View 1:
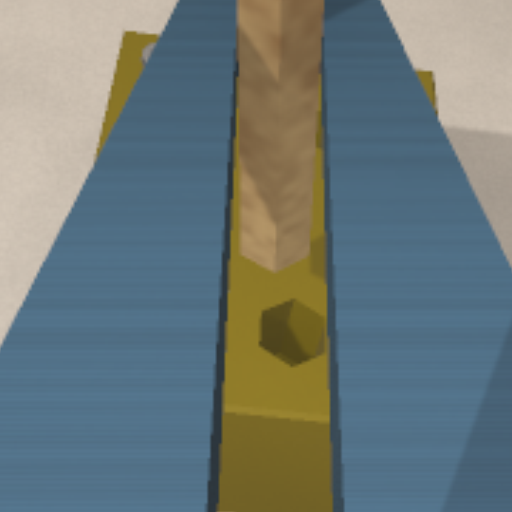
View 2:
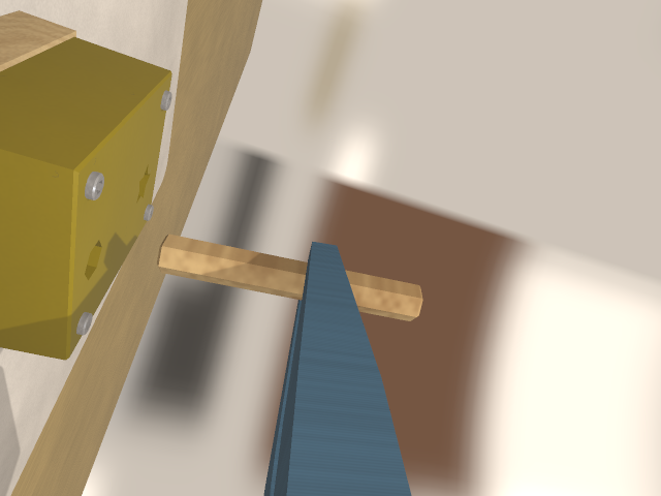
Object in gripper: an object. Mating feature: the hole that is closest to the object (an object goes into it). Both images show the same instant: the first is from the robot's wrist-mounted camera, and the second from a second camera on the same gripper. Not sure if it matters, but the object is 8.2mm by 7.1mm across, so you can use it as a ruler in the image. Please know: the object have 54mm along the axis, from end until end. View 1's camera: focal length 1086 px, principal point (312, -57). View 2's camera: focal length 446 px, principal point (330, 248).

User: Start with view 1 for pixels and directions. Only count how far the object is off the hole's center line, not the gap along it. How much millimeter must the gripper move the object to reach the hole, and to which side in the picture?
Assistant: 4.3 mm to the right
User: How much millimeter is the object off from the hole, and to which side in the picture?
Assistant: 4.3 mm to the left
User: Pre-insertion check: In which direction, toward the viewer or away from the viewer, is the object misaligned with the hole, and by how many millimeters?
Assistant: Away from the viewer, 2.0 mm
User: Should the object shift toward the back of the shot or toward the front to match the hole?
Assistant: Toward the front
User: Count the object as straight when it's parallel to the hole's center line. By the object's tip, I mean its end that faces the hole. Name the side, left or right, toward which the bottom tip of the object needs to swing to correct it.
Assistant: left
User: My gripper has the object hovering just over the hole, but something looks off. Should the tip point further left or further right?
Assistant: Further left.
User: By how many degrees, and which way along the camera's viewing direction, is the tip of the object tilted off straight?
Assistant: 5.0° away from the camera
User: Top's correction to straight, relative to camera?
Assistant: 5.0° away from the camera.
